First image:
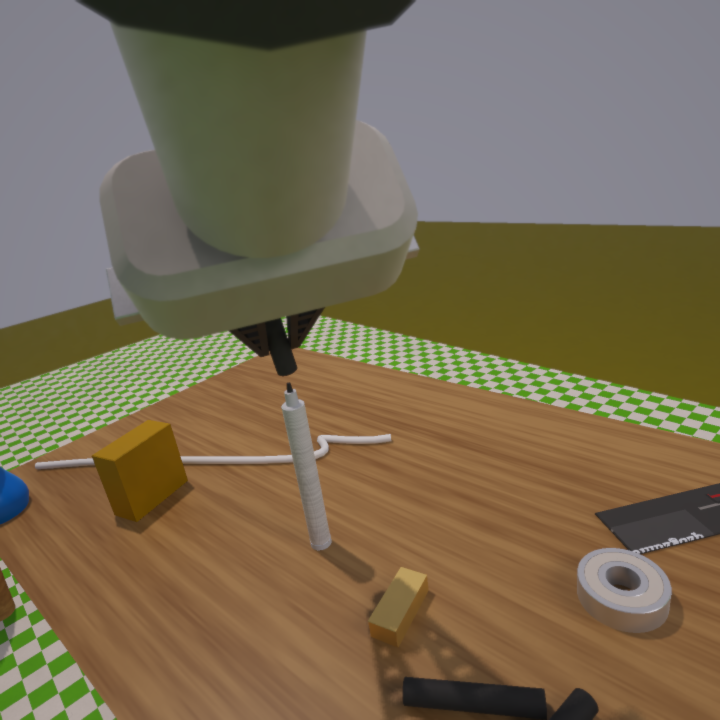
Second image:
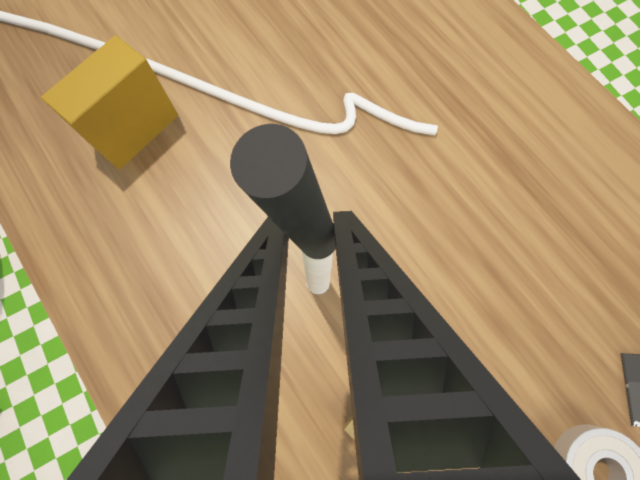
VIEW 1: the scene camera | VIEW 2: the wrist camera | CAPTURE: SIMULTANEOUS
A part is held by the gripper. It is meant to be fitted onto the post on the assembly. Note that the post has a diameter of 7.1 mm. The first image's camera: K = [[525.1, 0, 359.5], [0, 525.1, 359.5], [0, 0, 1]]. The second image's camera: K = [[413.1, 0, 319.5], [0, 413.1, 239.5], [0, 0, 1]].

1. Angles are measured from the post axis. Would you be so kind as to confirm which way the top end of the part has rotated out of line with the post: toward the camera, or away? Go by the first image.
Toward
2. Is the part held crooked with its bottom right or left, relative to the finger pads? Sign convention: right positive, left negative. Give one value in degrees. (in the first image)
5
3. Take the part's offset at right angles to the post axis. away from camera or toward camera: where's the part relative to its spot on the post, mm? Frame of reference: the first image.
toward camera, 10.1 mm
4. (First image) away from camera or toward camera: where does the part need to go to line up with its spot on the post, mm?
away from camera, 10.1 mm
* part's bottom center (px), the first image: [287, 370]
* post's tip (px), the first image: [288, 383]
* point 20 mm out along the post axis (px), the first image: [281, 348]
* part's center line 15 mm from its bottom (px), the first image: [278, 345]
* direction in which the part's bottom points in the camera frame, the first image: [0.22, 0.85, 0.48]
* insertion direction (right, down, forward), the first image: [0.13, 0.91, 0.38]
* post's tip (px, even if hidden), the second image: [316, 218]
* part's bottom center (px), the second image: [318, 240]
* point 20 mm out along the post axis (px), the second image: [316, 192]
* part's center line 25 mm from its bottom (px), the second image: [304, 218]
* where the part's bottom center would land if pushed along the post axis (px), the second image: [318, 250]
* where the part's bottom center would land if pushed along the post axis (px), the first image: [291, 390]
